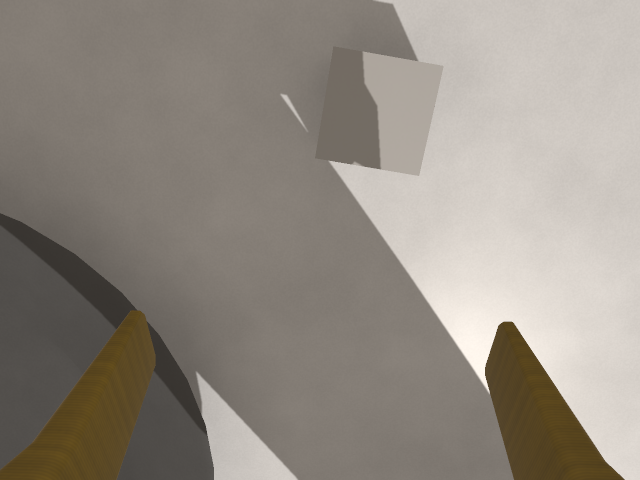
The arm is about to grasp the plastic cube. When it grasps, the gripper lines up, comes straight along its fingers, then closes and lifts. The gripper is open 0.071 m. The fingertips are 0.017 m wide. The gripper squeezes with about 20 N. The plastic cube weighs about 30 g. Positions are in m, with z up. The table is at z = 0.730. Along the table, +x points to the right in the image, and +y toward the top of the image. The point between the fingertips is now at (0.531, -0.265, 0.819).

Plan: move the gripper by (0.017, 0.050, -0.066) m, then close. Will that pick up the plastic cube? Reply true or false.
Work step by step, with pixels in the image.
Open fingertips: (262, 89) and (493, 96)
Their height above the table: 0.023 m
Way in: clear.
The fingers overlap it by 0.013 m from their tips.
Width at the pads: 0.034 m
Once gripped, the pads press on it head-on.
Weight: about 30 g
Center of mass: (372, 111)
The pads can hold that.
Answer: true
